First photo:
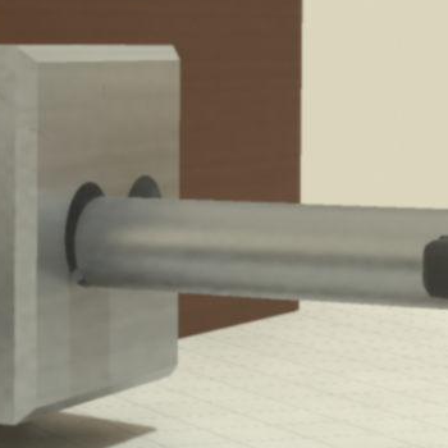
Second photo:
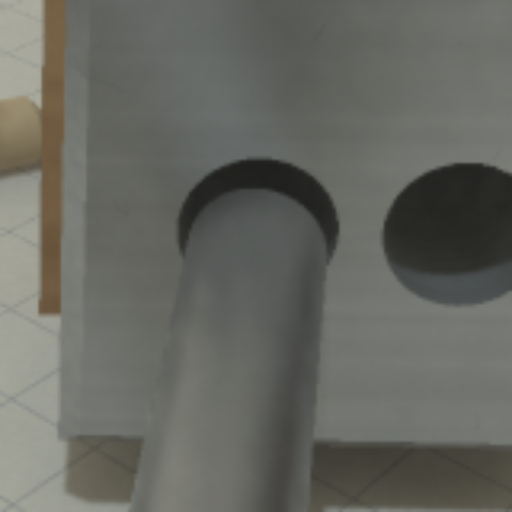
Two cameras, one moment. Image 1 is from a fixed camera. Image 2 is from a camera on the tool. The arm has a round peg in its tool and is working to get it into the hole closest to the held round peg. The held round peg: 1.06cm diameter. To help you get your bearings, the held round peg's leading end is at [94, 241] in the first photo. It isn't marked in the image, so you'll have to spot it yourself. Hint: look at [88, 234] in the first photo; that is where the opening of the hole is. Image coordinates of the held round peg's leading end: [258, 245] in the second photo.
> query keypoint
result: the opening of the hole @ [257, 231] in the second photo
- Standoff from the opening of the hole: 1 mm
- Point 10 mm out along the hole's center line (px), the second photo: [268, 304]
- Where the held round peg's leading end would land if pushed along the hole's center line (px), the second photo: [257, 239]
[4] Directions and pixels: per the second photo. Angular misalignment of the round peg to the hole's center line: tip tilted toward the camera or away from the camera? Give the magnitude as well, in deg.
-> Away, 2.5 deg
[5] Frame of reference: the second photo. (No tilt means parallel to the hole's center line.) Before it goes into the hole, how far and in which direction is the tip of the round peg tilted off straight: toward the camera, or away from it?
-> 2.5° away from the camera
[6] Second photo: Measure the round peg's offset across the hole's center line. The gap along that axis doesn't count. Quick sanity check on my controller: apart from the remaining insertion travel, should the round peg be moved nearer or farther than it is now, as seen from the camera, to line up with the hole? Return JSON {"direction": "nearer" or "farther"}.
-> {"direction": "nearer"}
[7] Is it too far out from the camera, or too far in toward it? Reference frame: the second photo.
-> Too far out from the camera, 1 mm.
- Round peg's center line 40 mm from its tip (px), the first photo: [406, 257]
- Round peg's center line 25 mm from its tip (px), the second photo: [228, 446]
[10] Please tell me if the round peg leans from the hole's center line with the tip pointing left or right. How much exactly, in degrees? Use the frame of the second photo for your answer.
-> Right, 8.5 deg
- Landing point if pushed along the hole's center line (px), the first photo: [88, 241]
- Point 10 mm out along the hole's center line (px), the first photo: [166, 238]
